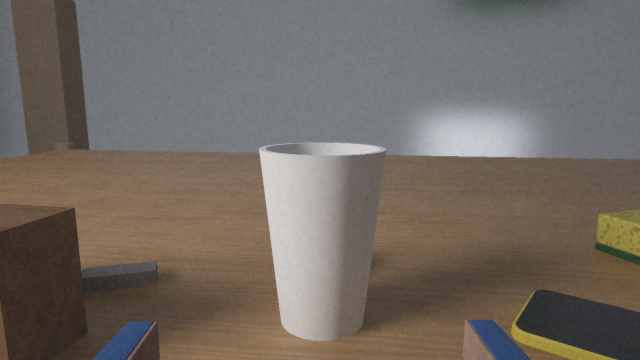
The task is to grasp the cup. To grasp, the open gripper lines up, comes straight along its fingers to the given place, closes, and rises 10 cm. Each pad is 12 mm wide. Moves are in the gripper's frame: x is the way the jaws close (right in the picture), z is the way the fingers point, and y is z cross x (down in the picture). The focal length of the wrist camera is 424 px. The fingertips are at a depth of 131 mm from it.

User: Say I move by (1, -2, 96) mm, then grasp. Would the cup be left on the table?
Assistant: Yes.

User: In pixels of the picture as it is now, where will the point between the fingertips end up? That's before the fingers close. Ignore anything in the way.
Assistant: (314, 237)

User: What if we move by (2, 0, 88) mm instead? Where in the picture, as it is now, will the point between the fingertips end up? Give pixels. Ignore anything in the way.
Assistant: (315, 245)

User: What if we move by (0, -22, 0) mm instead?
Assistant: (312, 270)

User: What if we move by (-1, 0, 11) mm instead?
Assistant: (308, 321)
